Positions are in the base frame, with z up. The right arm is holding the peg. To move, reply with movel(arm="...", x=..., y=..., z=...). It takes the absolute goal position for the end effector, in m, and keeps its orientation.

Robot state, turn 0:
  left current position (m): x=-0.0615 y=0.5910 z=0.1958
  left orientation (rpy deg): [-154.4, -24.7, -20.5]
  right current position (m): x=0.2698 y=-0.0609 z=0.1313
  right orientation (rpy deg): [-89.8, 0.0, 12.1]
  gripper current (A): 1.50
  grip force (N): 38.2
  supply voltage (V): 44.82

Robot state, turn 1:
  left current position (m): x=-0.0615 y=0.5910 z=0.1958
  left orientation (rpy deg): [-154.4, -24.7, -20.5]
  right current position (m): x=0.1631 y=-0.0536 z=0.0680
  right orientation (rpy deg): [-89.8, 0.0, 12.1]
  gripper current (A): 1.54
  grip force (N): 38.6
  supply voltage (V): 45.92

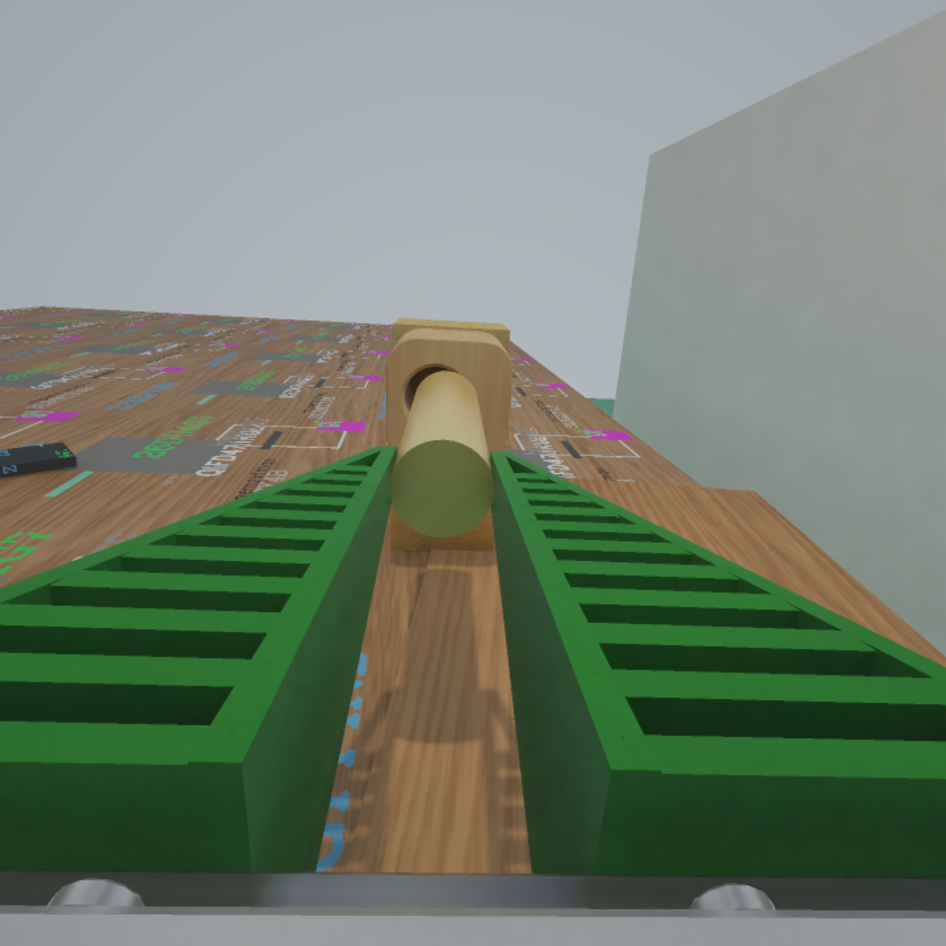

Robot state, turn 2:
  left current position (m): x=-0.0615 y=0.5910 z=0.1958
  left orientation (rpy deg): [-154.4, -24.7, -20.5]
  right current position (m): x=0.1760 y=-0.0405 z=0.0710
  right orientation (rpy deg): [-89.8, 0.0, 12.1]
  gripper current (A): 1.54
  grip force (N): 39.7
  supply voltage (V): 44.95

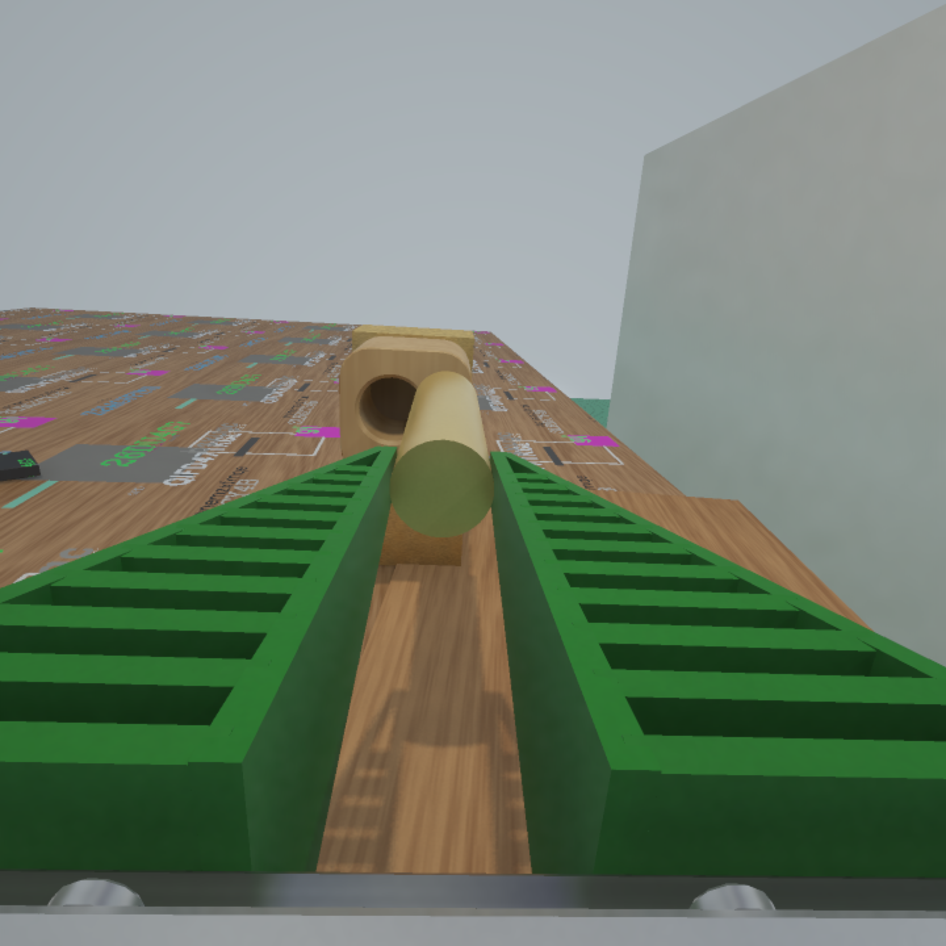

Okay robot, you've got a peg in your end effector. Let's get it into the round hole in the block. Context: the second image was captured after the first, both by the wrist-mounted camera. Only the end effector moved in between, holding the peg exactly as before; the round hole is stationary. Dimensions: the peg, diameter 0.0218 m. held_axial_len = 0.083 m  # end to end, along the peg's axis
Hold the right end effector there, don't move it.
movel(arm="right", x=0.1760, y=-0.0405, z=0.0710)
